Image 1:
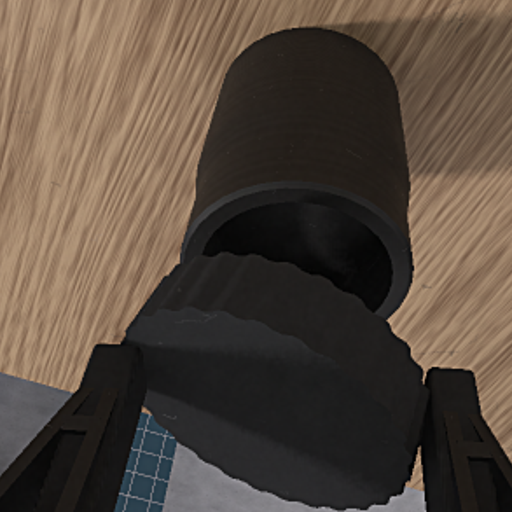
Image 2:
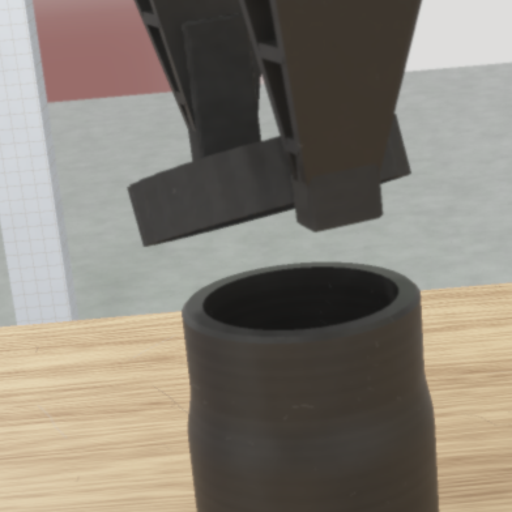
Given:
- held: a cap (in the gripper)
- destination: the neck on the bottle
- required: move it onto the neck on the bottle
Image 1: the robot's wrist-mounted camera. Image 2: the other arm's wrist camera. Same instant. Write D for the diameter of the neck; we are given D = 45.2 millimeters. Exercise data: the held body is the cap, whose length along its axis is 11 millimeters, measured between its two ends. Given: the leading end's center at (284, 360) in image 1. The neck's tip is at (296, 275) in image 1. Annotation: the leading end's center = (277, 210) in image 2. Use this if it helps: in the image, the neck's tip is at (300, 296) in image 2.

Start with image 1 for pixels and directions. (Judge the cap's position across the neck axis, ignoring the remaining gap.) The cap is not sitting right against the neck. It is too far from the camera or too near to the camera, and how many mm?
Too far from the camera, by 2.8 mm.

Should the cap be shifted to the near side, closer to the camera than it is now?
Yes

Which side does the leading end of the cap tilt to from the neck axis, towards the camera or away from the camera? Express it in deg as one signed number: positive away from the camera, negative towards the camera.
-4

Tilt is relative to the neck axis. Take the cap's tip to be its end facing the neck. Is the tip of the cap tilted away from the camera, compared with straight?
No

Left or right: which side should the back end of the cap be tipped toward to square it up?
Right

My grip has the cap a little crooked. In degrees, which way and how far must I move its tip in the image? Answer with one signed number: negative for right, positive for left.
18°
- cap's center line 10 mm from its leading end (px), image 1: (260, 411)
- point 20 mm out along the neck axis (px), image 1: (289, 365)
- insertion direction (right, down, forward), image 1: [0.02, -0.54, 0.84]
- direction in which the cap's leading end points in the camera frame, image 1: [0.34, -0.54, 0.77]
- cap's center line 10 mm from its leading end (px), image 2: (263, 157)
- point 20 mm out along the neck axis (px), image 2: (291, 192)
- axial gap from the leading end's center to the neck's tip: 16.9 mm
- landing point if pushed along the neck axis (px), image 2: (284, 298)
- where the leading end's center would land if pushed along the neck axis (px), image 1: (291, 285)

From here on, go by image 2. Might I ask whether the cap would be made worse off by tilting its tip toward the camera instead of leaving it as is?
Yes

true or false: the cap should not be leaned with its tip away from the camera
false
